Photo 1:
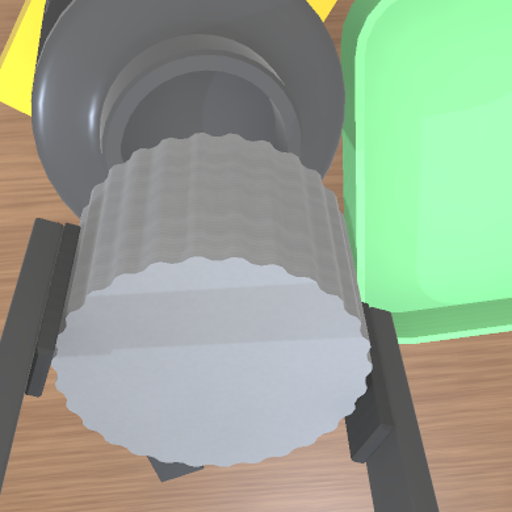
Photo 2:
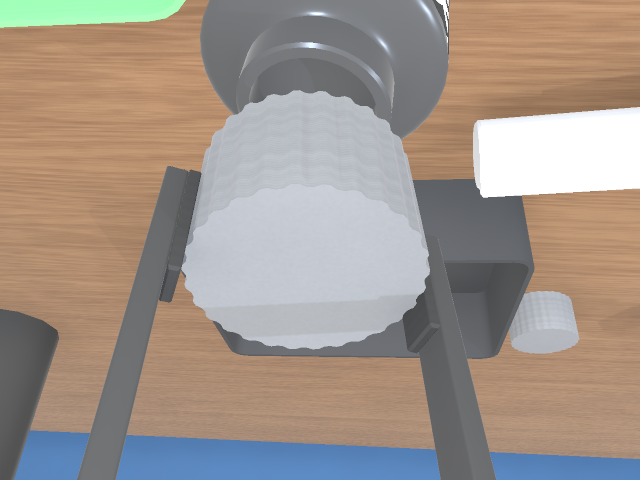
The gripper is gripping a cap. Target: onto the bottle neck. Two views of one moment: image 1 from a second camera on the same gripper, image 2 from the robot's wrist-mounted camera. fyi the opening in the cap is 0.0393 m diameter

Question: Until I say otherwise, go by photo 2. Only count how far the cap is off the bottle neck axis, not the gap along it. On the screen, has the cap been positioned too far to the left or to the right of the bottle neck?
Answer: It has been positioned too far to the right.
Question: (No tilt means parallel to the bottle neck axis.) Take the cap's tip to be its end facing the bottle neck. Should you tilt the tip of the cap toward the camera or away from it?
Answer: toward
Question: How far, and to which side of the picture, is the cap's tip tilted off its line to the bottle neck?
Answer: 7° to the left
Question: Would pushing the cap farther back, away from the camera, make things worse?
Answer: No
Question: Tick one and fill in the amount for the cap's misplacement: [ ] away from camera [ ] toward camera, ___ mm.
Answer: Toward camera, 5.3 mm
